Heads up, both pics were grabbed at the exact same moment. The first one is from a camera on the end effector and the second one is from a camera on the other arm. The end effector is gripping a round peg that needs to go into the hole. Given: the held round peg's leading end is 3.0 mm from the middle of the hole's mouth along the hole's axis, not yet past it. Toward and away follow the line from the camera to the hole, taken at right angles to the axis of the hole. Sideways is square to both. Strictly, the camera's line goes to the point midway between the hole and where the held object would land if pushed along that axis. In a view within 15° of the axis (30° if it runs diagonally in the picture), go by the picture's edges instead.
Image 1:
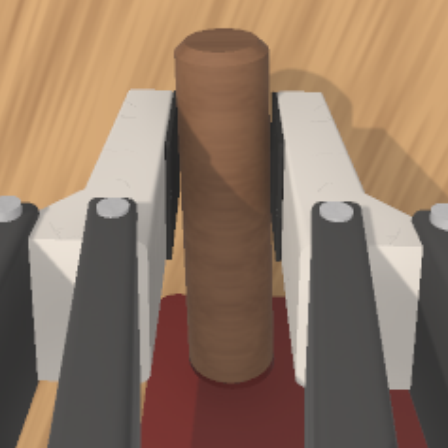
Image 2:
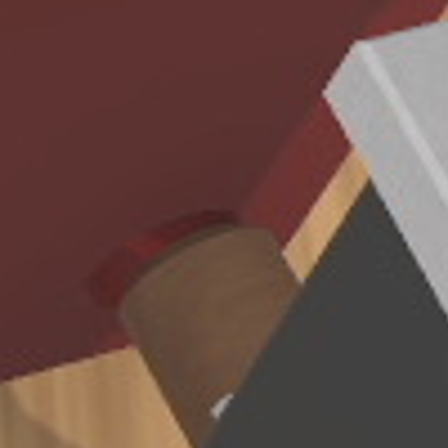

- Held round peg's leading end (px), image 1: [231, 358]
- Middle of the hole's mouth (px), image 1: [231, 357]
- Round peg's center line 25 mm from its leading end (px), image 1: [228, 259]
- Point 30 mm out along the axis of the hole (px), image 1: [233, 239]
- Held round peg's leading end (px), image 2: [187, 262]
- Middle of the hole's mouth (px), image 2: [163, 259]
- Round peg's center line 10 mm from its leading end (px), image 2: [229, 338]
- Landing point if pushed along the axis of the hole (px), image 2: [175, 240]
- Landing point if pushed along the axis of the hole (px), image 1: [231, 370]
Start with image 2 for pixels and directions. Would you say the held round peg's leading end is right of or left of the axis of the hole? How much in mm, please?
2.2 mm right
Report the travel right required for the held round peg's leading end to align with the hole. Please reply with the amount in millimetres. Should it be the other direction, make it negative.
-2.2
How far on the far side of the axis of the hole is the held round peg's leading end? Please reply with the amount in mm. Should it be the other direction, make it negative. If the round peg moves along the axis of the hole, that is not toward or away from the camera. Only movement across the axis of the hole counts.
-3.5
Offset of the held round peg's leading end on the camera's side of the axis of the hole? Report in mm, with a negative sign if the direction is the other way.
3.5
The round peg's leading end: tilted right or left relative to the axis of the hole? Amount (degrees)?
2° left
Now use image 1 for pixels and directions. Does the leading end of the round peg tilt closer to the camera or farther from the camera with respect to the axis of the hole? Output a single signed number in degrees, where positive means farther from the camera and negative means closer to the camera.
0
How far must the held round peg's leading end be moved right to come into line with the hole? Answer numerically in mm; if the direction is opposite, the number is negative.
0.1
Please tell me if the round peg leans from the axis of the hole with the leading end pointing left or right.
Right
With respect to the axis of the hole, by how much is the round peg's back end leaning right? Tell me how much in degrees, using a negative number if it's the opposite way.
-2
